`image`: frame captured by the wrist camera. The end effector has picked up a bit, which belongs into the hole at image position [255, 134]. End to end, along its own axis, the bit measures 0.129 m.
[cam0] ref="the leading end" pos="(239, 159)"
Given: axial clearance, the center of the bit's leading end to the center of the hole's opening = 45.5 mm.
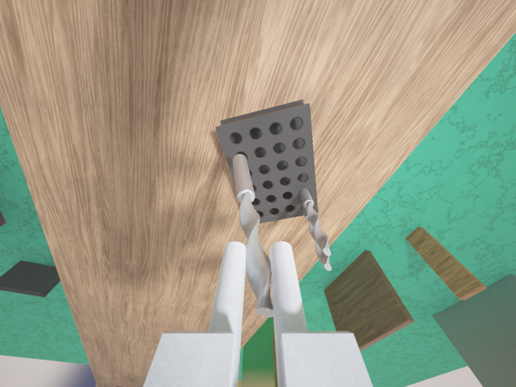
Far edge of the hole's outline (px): (254, 139)
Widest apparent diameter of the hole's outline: 12 px
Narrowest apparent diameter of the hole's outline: 11 px
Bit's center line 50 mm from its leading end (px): (245, 191)
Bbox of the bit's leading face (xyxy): [234, 154, 244, 164]
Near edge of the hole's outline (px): (256, 128)
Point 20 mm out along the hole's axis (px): (255, 139)
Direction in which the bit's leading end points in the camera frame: [-0.16, -0.60, 0.78]
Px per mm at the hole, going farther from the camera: 0.9
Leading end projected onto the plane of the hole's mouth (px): (242, 143)
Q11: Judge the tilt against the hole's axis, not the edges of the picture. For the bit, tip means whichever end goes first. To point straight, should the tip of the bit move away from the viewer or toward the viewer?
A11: away
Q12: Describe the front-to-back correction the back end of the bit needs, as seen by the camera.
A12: Leaning toward the camera
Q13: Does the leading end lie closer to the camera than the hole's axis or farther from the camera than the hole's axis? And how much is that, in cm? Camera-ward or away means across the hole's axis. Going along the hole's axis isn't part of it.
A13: Farther, 1.3 cm
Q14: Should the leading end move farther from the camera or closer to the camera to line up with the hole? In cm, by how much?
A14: Closer, 1.3 cm
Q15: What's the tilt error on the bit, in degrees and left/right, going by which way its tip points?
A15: 9.7° left
